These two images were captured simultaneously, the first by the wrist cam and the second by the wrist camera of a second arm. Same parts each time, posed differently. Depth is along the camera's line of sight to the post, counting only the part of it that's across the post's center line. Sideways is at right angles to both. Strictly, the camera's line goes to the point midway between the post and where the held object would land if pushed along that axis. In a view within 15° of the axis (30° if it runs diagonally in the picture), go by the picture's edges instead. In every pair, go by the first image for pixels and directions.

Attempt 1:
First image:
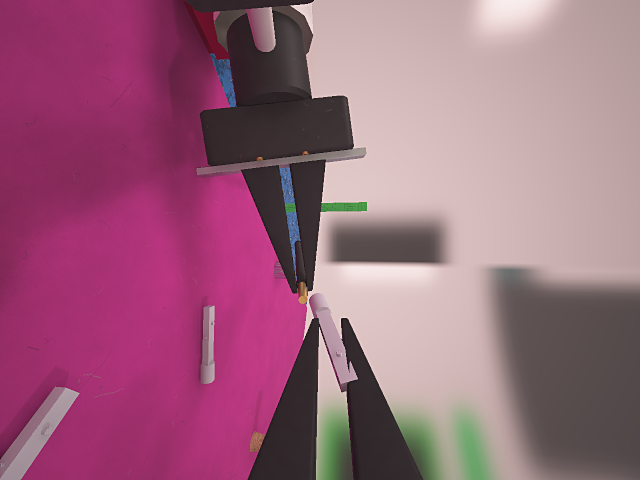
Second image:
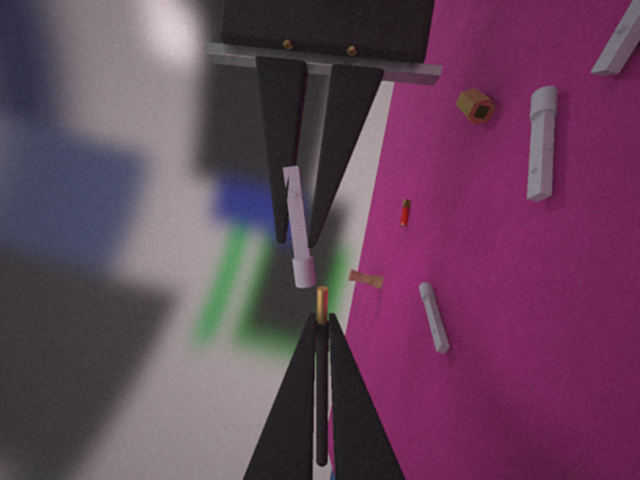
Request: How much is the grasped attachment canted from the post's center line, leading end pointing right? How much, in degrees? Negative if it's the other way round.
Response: -7
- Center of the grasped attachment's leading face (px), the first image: (316, 299)
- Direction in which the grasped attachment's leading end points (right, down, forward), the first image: [-0.23, -0.38, 0.89]

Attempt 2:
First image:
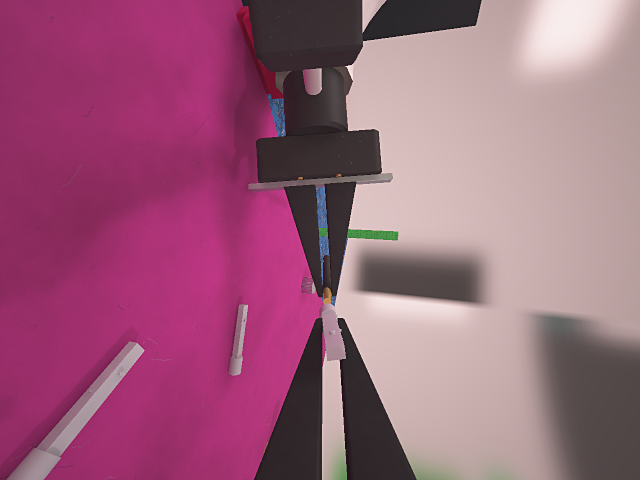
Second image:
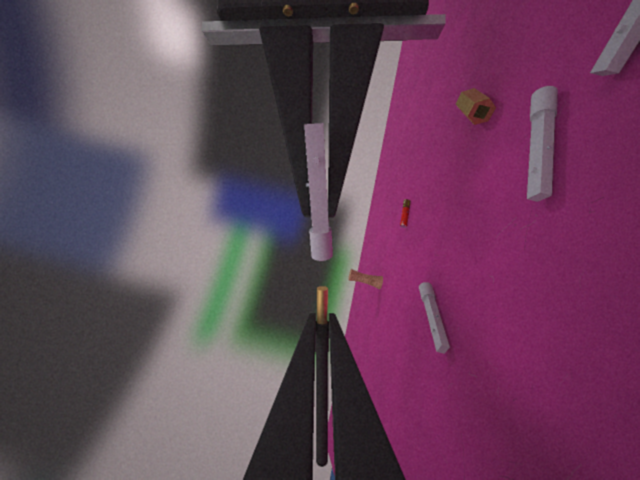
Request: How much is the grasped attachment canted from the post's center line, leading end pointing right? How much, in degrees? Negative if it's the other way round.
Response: -3
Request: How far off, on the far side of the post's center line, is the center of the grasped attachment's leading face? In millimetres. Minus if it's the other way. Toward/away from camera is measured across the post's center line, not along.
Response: -2
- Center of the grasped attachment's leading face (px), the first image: (327, 311)
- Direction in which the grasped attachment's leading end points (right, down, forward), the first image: [-0.03, 0.00, 1.00]

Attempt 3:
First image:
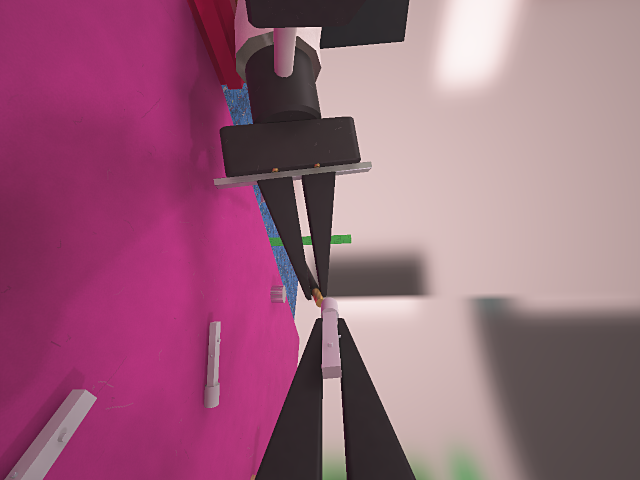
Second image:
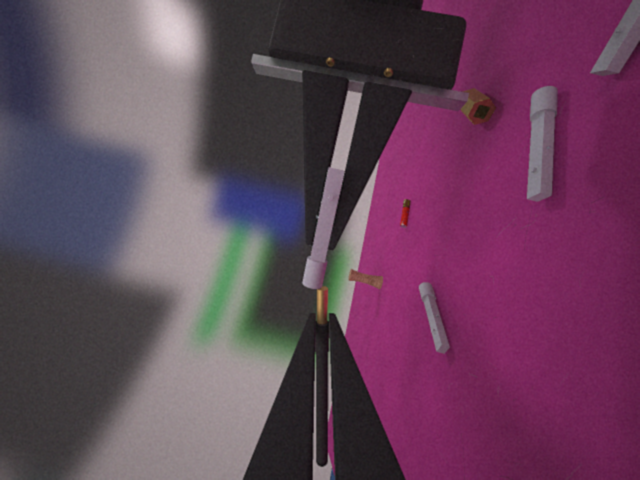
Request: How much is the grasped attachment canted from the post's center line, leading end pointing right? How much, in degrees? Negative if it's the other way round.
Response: 11
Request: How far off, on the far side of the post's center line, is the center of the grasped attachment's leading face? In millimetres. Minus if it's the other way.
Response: 4
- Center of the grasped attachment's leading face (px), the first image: (329, 305)
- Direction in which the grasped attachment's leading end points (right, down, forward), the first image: [0.02, -0.20, 0.98]

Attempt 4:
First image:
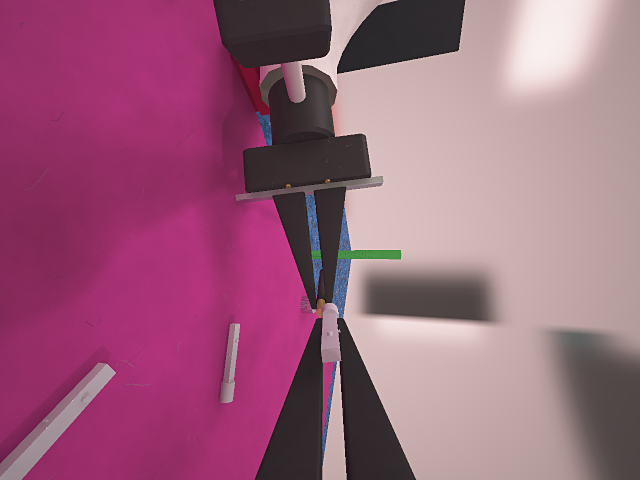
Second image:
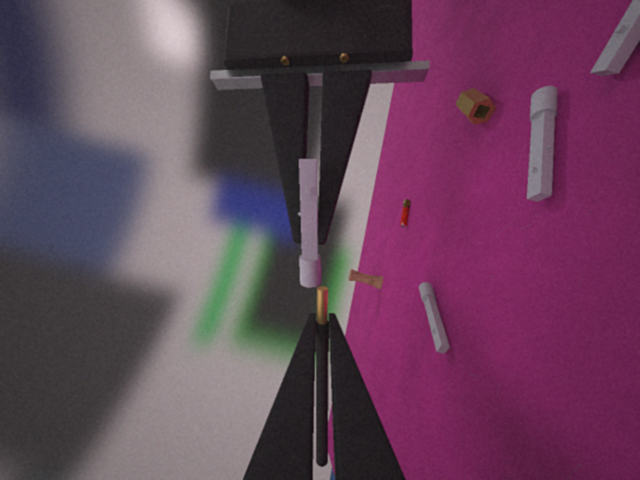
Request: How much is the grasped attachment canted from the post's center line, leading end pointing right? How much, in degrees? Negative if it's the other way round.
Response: 0
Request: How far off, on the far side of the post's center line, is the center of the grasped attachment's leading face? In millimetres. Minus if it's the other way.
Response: -3
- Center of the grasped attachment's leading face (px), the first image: (329, 310)
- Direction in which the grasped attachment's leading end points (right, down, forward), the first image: [0.03, -0.01, 1.00]

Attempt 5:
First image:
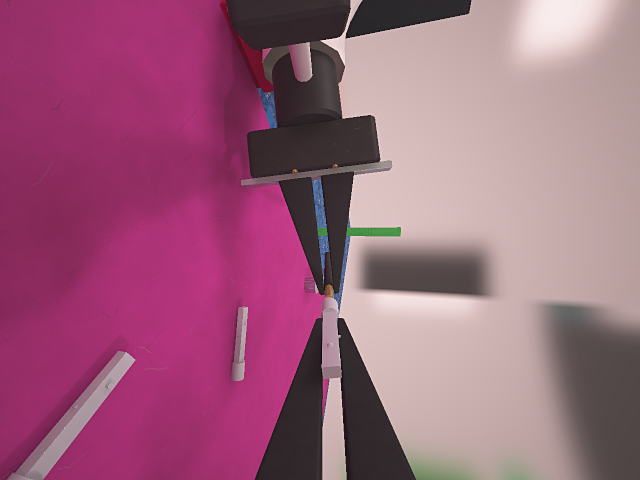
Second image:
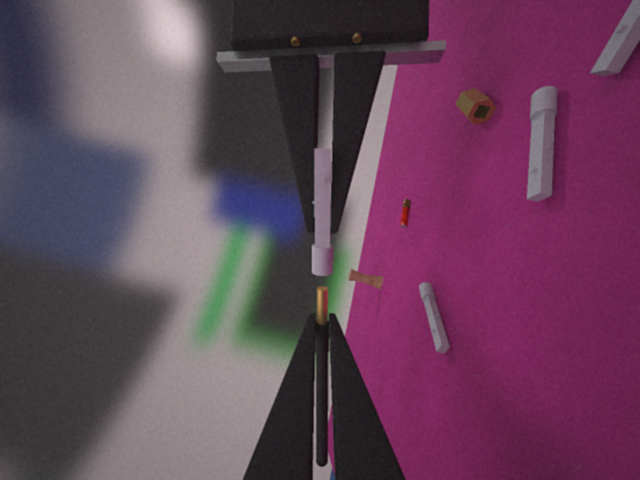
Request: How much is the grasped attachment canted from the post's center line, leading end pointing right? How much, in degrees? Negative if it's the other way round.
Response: 0
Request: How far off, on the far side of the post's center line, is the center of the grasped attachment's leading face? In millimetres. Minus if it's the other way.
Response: 0
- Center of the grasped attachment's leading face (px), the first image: (329, 305)
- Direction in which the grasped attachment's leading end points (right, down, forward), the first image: [0.02, -0.20, 0.98]

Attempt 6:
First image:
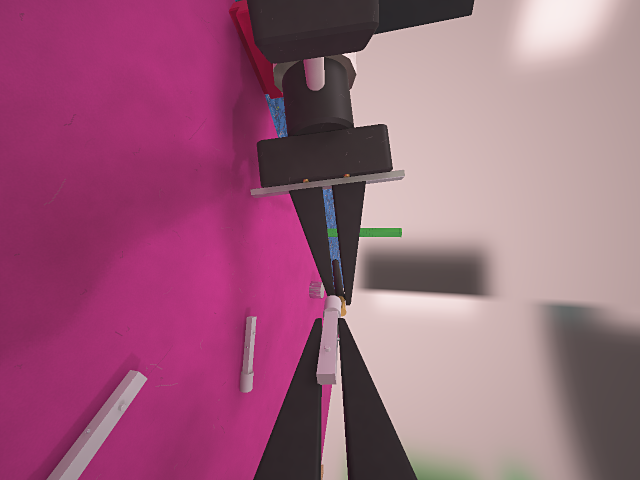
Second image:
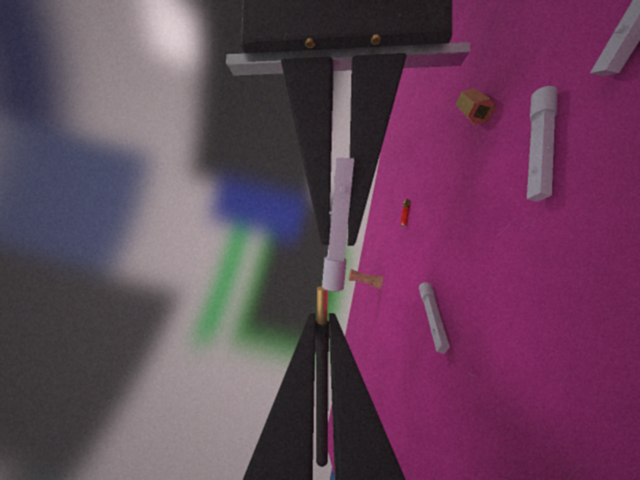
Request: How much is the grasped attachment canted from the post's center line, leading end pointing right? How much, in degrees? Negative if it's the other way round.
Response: 5
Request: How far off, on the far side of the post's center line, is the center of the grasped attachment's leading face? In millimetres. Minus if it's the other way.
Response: -11
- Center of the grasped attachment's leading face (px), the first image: (332, 302)
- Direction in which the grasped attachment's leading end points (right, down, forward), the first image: [0.09, -0.28, 0.96]
